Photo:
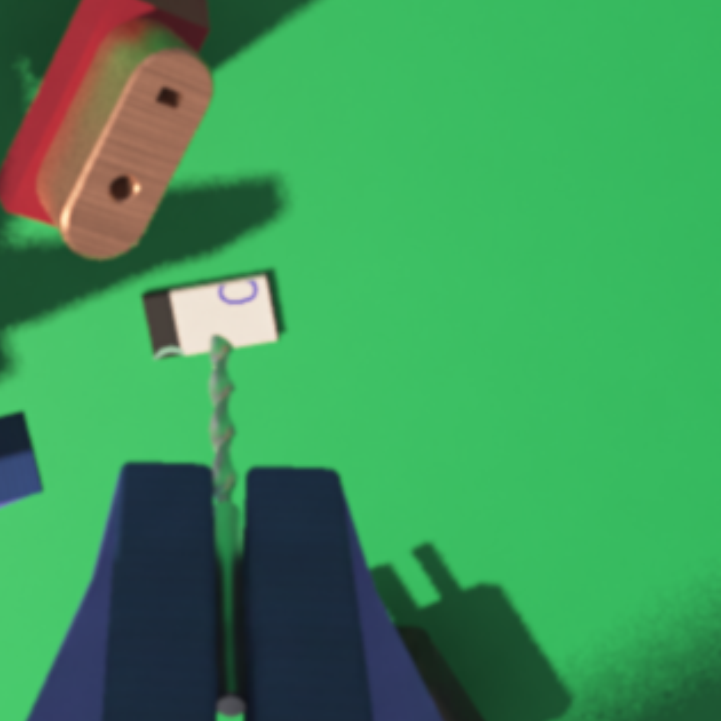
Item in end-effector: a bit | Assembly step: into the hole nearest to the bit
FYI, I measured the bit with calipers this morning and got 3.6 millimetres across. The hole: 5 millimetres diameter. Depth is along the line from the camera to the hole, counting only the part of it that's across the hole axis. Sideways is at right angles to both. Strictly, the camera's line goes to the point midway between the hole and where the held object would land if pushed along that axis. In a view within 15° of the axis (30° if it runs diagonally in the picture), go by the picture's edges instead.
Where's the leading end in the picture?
(221,340)
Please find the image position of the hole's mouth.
(123,188)
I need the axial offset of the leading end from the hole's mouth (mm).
56.9
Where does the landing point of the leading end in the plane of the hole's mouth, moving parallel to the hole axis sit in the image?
(98,175)
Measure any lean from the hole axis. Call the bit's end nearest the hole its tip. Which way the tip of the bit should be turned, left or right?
It should be turned to the left.
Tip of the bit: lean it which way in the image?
Left
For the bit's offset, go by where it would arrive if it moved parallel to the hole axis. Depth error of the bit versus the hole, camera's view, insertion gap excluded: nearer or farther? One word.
nearer
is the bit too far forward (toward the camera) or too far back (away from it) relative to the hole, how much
too far forward, 5.5 mm
